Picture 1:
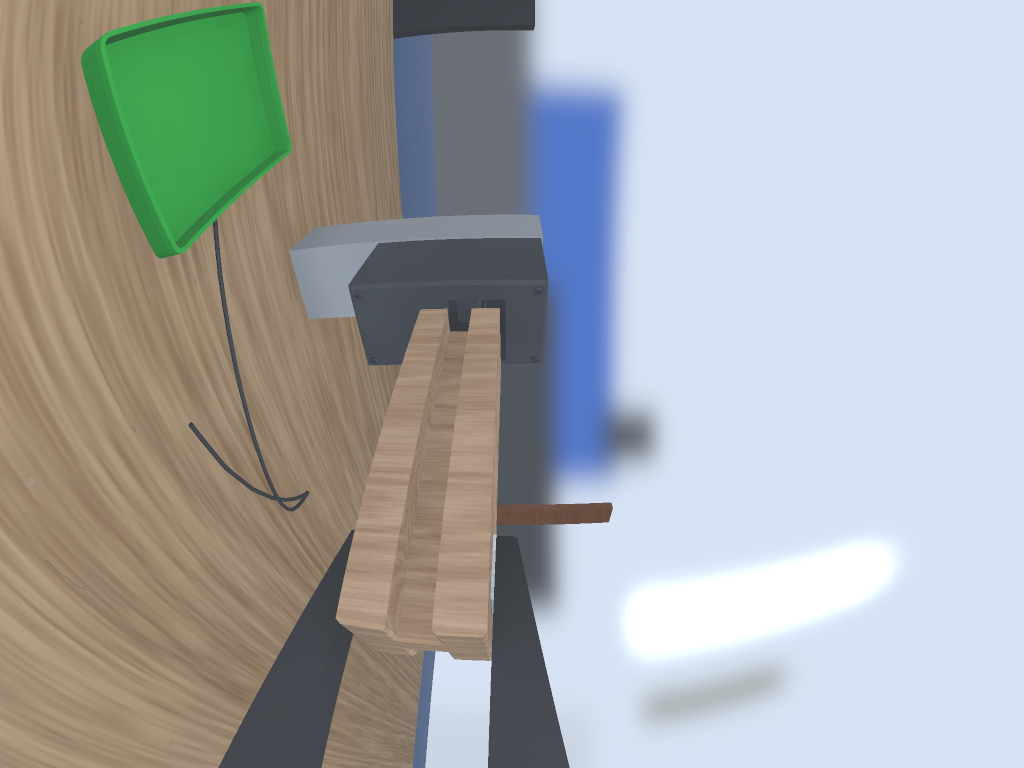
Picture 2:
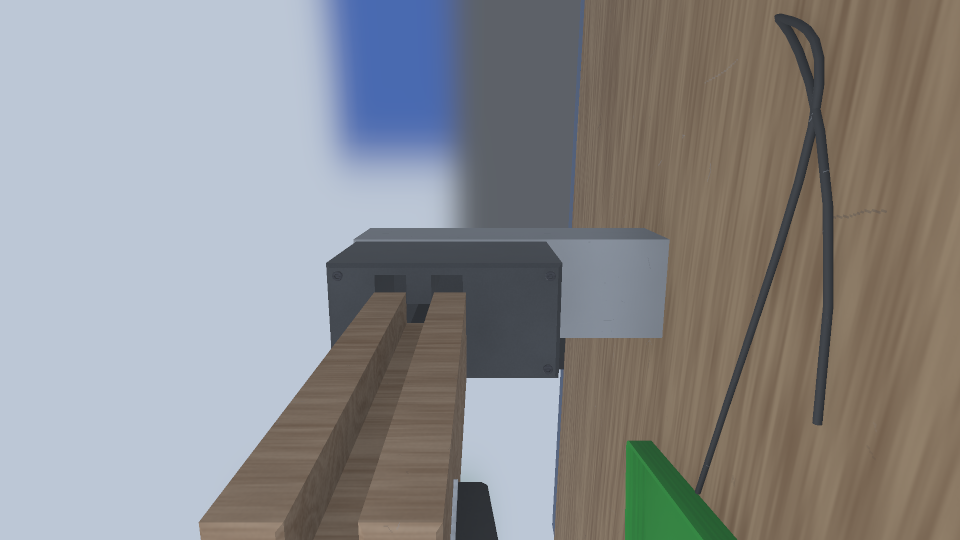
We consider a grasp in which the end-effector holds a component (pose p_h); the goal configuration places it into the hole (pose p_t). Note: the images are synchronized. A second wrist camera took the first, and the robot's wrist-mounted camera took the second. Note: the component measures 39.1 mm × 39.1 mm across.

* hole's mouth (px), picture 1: [469, 331]
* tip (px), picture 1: [462, 339]
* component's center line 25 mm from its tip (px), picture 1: [457, 370]
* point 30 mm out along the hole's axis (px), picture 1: [464, 365]
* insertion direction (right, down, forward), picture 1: [0.00, -0.66, 0.75]
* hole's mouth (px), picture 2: [419, 317]
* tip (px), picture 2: [421, 335]
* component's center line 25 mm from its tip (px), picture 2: [414, 356]
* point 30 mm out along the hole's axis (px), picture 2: [411, 339]
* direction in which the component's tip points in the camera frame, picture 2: [0.00, -0.21, 0.98]
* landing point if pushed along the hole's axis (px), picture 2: [424, 325]
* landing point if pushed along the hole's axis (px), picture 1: [465, 325]

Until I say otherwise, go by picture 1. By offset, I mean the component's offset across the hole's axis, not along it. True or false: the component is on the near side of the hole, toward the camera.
True

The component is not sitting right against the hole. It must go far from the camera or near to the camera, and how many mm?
Far from the camera, by 4 mm.

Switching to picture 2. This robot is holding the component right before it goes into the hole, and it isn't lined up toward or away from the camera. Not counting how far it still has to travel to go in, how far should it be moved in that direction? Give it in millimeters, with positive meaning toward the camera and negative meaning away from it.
+3 mm

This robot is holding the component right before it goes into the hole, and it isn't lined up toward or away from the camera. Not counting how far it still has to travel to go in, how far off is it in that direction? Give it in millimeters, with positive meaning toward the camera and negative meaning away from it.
-3 mm

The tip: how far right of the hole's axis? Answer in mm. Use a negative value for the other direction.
3

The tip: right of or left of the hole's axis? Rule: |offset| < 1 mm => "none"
right
